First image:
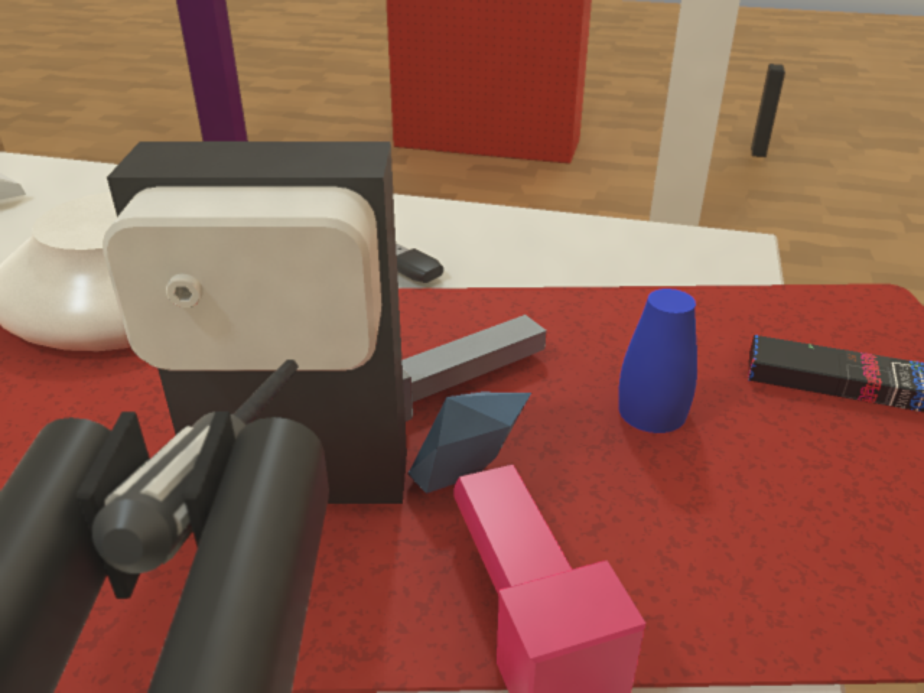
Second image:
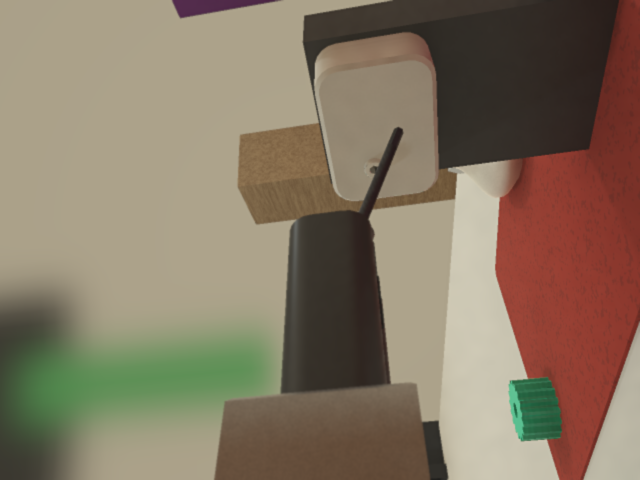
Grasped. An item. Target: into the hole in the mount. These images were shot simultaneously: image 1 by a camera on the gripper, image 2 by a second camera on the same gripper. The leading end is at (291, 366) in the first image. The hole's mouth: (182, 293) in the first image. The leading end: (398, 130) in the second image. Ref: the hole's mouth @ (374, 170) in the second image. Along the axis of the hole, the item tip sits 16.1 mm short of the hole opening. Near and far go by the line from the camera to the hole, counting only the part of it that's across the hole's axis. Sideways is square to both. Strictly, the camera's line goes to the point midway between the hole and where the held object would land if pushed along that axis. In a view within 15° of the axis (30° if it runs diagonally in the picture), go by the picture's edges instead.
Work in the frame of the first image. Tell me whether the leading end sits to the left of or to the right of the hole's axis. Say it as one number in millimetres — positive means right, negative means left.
30.1
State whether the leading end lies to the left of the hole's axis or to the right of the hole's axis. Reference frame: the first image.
Right
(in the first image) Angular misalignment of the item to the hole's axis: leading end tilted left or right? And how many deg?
Right, 11°
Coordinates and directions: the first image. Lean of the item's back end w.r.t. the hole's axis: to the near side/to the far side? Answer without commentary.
Near side
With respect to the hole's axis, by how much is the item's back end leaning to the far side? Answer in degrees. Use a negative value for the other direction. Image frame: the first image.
-17
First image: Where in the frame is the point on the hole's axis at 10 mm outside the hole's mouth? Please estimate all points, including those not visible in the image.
(170, 315)
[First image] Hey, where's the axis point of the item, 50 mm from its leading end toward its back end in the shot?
(221, 441)
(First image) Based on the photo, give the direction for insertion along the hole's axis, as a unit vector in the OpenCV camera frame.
[0.00, -0.57, 0.82]
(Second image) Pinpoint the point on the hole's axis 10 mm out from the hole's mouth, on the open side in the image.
(376, 185)
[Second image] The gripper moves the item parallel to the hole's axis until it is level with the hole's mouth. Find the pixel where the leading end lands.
(394, 106)
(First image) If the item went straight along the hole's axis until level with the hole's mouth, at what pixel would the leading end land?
(302, 328)
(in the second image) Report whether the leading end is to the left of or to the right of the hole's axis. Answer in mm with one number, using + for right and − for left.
11.2
